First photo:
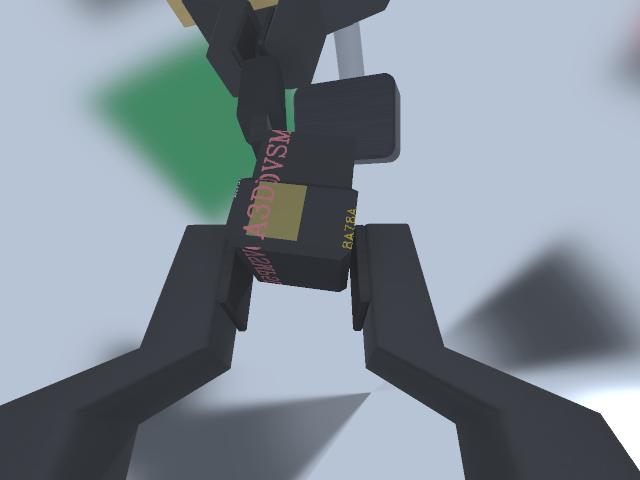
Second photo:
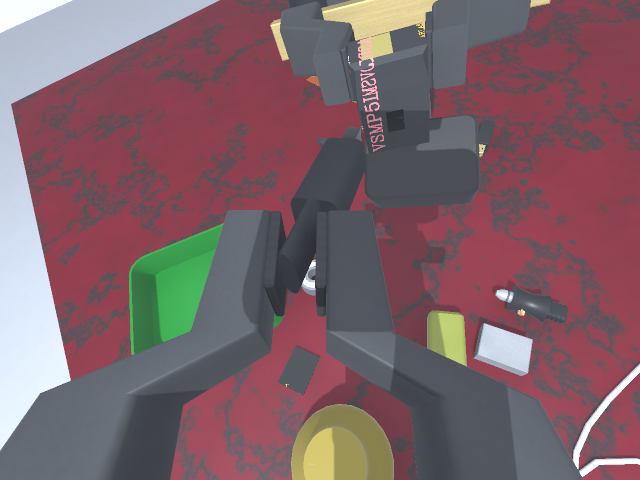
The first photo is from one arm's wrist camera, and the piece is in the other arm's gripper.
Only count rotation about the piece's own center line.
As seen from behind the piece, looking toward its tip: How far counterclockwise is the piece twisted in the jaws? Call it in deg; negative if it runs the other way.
+7
